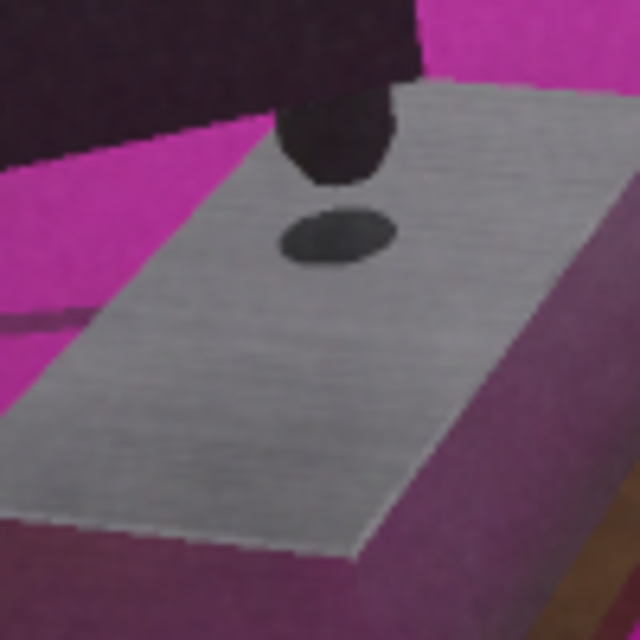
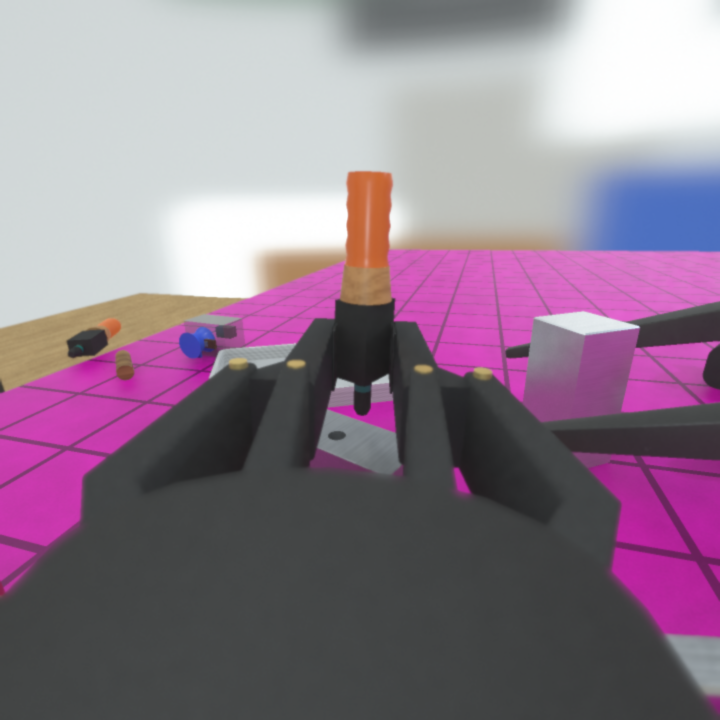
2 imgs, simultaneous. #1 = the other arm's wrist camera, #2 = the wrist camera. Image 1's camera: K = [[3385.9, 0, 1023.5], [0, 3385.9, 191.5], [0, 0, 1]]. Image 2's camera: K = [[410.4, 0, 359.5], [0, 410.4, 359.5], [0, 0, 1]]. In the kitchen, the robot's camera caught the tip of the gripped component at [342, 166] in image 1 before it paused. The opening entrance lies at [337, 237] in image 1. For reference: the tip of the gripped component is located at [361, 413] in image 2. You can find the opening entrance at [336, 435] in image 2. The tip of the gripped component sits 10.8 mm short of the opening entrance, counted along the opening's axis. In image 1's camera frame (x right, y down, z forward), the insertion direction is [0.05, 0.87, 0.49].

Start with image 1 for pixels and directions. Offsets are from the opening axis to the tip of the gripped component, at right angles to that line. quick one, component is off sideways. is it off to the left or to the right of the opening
to the right
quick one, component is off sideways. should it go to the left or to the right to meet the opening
to the left
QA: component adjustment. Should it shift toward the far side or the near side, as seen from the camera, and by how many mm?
Far side, 10.9 mm
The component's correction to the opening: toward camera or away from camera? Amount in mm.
Away from camera, 10.9 mm.
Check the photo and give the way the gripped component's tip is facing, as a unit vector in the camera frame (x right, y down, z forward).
[0.03, 0.85, 0.52]
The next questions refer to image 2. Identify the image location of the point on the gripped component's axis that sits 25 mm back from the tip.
[363, 357]
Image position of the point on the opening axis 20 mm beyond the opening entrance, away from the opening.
[335, 393]
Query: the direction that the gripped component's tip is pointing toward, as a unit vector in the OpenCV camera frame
[-0.03, 0.94, 0.35]
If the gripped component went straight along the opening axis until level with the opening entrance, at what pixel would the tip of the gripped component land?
[362, 435]
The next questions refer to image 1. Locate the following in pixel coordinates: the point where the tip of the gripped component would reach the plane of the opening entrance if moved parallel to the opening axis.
[367, 314]
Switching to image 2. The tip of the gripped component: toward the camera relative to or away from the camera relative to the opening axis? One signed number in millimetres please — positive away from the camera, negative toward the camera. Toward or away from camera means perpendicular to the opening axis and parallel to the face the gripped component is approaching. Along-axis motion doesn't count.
-0.8
